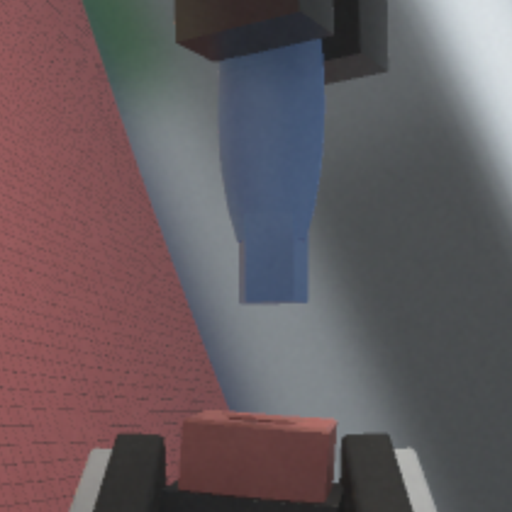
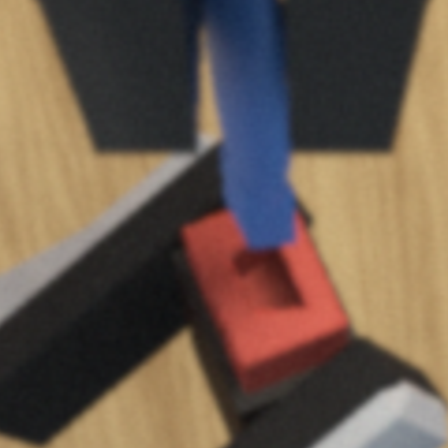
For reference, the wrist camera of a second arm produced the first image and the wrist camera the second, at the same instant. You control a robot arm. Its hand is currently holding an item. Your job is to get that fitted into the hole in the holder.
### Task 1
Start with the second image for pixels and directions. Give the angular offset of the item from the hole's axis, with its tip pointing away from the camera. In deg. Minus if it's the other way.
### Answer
-5
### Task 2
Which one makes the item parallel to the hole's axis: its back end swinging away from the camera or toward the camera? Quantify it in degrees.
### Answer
toward, 5°
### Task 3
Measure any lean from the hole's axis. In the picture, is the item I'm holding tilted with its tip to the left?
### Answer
Yes
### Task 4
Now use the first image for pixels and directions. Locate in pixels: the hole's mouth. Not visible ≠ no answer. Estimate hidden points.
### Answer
(263, 419)
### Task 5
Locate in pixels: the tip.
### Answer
(271, 302)
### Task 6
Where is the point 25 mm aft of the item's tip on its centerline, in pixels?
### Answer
(270, 97)
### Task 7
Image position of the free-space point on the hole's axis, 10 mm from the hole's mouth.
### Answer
(269, 334)
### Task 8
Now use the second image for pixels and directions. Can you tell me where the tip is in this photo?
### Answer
(257, 218)
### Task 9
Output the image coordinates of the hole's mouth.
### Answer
(264, 274)
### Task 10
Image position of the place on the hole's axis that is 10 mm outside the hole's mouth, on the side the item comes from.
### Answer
(259, 233)
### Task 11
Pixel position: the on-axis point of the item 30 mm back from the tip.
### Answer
(246, 35)
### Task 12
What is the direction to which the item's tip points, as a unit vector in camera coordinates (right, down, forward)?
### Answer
[0.00, 0.58, 0.82]
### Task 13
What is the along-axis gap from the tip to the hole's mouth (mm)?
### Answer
13.7 mm
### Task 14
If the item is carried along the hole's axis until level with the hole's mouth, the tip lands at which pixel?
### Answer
(264, 274)
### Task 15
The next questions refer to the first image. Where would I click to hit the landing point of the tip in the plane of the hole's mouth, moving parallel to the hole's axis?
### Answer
(263, 419)
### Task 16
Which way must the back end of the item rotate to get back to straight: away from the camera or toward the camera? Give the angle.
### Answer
Toward the camera, 3°
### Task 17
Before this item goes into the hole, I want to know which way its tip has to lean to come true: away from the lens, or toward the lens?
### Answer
Away from the lens
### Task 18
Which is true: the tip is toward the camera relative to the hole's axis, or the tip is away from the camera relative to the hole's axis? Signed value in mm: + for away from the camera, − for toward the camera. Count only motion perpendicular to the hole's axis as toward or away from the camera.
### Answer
0.0
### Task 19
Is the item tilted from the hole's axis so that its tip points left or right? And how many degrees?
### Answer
right, 4°
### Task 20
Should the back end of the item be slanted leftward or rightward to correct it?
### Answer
It should be slanted rightward.
